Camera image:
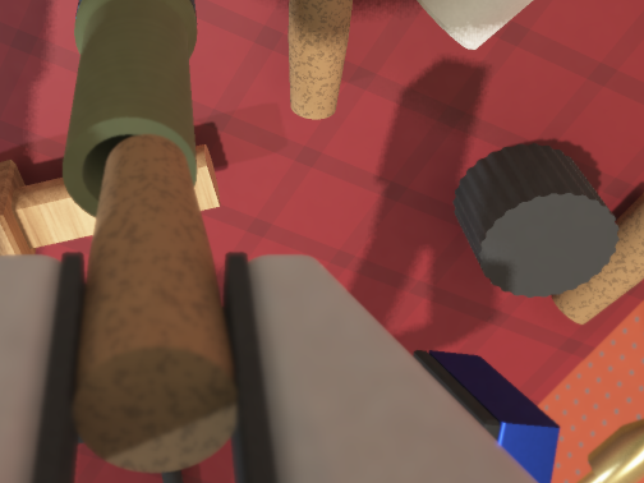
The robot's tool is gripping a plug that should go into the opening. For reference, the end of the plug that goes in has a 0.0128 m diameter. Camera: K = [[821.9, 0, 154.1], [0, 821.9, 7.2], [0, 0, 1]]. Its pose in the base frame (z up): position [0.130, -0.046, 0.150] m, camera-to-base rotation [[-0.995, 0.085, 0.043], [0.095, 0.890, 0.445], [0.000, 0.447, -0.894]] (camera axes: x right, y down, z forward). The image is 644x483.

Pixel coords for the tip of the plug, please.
(146, 170)
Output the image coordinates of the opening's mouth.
(129, 173)
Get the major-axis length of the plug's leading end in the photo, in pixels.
82 px
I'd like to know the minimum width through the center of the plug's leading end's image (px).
70 px
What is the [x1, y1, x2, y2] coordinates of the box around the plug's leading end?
[105, 134, 187, 205]
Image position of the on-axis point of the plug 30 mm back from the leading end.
(154, 354)
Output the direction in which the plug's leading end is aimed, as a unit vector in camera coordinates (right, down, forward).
[-0.03, -0.36, 0.93]
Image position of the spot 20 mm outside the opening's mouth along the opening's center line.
(125, 281)
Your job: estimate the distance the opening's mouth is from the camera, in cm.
11.6 cm
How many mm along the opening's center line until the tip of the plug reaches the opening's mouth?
10 mm
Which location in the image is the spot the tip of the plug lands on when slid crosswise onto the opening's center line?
(127, 223)
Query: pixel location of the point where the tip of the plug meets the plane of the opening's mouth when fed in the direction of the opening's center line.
(147, 123)
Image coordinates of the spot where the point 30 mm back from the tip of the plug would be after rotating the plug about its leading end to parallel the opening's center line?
(144, 378)
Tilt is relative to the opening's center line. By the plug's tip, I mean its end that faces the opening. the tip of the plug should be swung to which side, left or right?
right
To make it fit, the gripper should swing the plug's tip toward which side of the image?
Right
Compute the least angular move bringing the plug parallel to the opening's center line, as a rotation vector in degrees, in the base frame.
[-5, 2, 0]
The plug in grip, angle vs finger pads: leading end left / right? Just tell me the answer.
Left
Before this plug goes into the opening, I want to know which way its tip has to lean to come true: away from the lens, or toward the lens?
Toward the lens
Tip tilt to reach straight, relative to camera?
6° toward the camera.
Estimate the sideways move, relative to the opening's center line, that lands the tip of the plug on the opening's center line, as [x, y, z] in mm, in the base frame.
[3.3, 8.0, 0.0]
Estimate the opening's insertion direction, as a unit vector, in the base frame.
[0.00, 0.00, -1.00]
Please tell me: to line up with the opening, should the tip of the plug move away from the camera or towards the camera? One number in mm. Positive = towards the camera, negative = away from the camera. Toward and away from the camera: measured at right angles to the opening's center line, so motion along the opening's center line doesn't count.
-8
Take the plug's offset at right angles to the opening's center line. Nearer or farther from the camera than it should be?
nearer
